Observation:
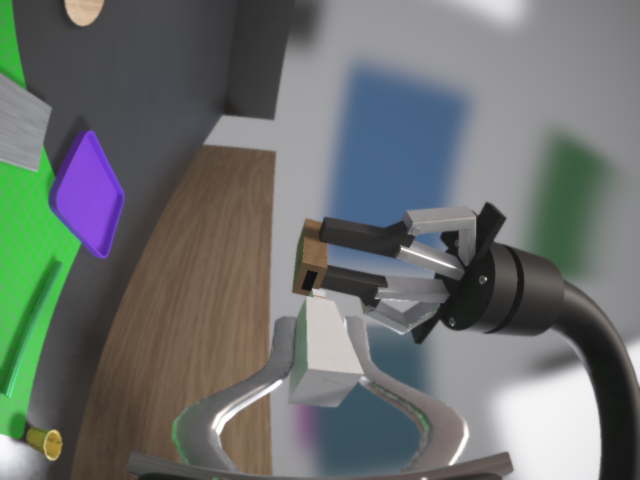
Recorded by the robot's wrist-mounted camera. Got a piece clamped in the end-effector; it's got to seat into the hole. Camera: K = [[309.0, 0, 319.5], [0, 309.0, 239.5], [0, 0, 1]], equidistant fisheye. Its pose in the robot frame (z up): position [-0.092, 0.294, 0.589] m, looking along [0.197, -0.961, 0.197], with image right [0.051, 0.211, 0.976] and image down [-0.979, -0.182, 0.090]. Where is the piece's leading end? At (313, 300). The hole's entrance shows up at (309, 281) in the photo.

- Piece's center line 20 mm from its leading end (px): (318, 343)
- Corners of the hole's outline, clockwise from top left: (307, 269), (318, 272), (310, 291), (300, 289)
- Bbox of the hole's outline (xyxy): [300, 269, 318, 291]
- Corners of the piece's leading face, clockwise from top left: (312, 288), (323, 290), (313, 311), (302, 309)
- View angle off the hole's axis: 40.2°
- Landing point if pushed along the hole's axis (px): (314, 258)
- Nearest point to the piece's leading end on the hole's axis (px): (307, 324)
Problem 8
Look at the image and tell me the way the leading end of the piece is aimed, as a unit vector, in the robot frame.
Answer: [0.68, -0.73, 0.02]
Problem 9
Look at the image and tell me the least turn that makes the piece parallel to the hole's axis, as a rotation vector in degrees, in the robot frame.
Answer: [-4, -4, 1]
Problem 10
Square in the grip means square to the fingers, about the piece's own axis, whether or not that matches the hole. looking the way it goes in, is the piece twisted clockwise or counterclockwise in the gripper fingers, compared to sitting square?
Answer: clockwise
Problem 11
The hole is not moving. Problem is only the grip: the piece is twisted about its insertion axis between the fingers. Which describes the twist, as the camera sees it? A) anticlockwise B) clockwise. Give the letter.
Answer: B
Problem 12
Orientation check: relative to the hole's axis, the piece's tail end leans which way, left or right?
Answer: Right
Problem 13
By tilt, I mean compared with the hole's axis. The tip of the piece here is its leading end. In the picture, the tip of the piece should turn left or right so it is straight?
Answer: right
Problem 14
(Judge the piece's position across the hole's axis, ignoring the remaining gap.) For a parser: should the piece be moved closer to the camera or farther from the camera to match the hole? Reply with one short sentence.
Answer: It should be moved farther from the camera.
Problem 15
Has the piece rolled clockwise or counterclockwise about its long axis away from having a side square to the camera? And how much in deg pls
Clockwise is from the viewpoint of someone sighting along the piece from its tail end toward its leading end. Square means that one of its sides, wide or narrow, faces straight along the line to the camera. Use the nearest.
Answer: 23.5° clockwise
